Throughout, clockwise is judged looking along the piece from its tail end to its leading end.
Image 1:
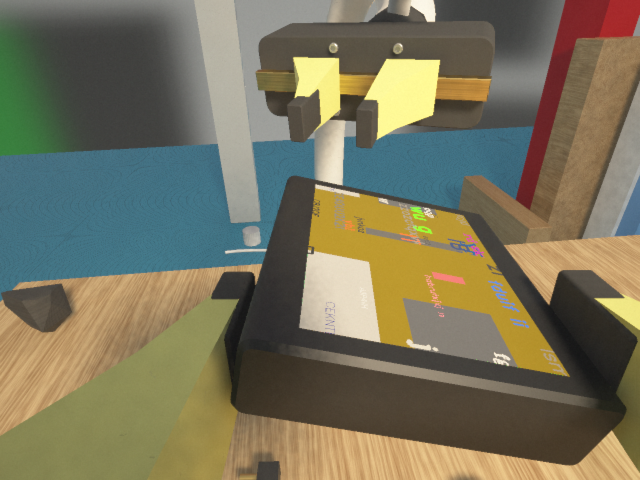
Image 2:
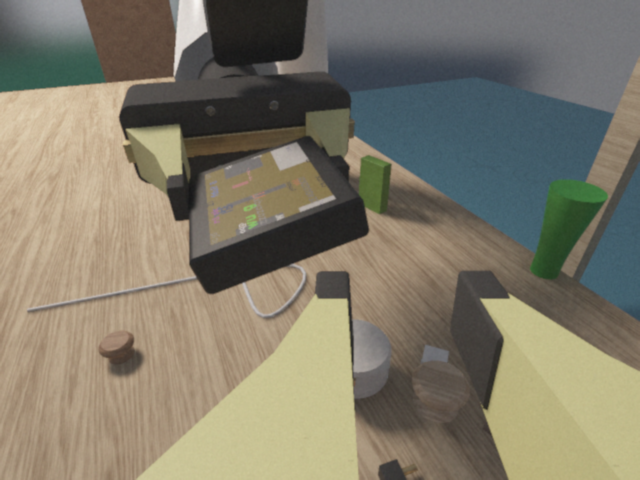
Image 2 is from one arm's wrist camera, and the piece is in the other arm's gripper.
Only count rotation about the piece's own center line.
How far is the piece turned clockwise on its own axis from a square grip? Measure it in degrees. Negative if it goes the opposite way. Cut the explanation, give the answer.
+13.6
